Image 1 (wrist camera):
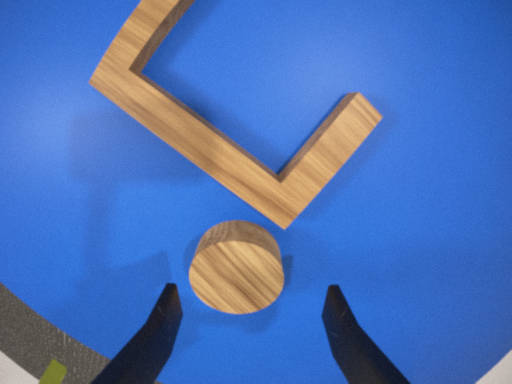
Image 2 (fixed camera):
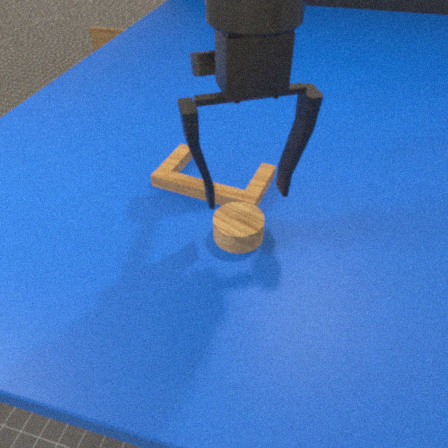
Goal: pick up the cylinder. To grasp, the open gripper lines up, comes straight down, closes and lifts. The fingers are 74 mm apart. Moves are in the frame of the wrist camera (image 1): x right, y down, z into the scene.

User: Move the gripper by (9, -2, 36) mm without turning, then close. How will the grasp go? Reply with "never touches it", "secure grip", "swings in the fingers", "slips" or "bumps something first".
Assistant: bumps something first

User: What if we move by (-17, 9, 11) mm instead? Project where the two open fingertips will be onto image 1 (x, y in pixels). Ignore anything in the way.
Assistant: (158, 303) and (288, 309)

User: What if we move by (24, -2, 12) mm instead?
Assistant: (229, 291) and (359, 286)

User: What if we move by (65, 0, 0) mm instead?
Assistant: (307, 302) and (425, 288)
